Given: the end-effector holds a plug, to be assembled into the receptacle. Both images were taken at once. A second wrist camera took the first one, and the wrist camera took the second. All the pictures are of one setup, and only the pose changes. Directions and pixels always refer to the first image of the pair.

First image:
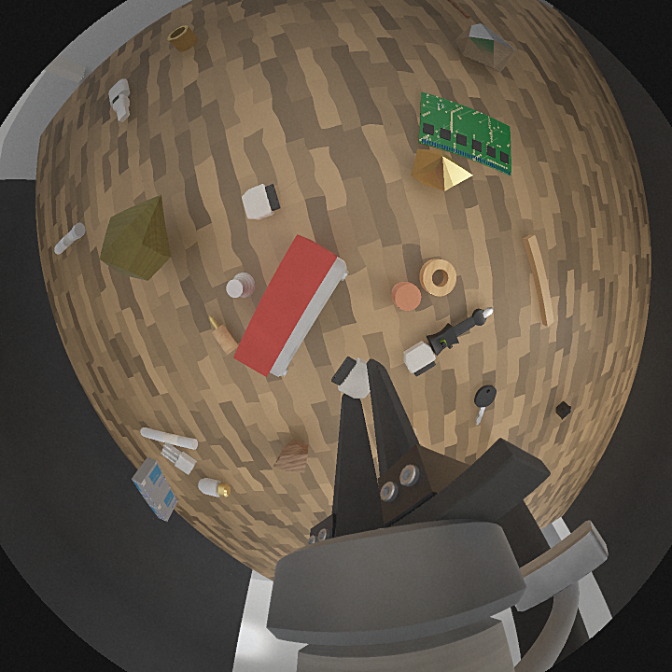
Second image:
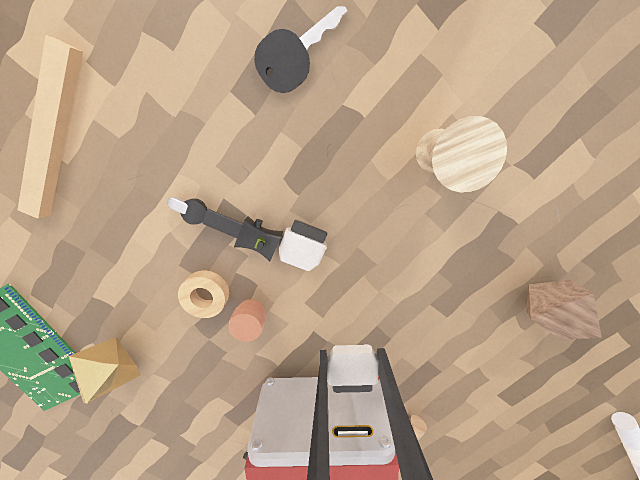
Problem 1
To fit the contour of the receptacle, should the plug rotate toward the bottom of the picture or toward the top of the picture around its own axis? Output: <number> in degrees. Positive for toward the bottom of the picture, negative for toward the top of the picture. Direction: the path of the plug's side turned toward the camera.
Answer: 0

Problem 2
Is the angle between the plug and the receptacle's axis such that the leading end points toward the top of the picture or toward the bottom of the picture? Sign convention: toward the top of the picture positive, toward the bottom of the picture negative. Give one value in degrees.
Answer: 0
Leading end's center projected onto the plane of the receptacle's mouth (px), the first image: (298, 345)
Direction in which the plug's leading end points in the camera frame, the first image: [-0.85, -0.50, -0.17]

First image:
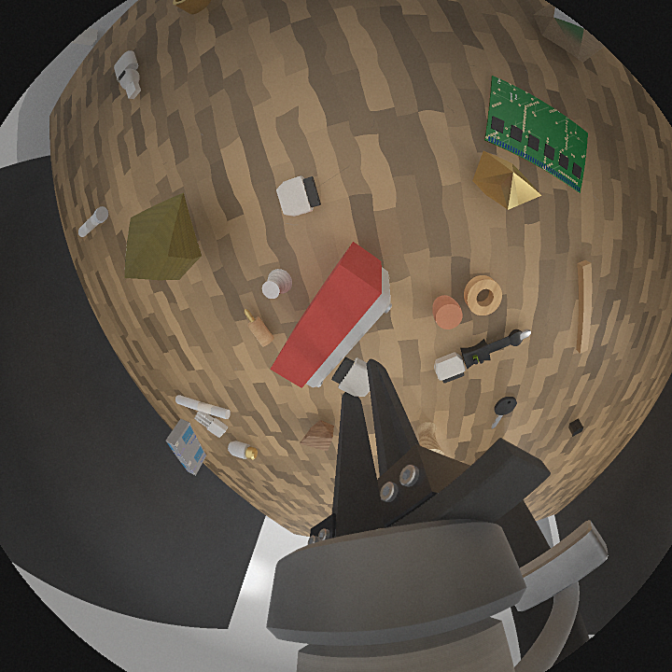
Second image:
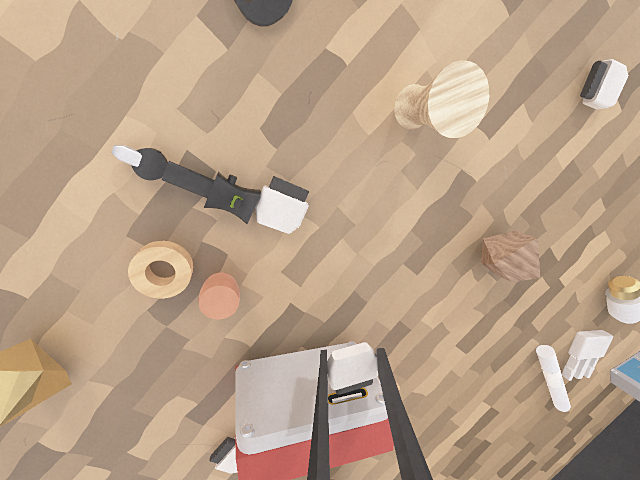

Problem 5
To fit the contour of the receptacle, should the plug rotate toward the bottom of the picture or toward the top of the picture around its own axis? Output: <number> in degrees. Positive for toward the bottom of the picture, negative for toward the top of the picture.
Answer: 1

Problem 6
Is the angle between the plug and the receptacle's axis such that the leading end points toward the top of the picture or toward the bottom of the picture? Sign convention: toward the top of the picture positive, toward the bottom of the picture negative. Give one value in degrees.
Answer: -4
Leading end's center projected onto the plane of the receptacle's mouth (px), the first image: (331, 364)
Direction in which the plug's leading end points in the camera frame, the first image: [-0.88, -0.47, -0.04]
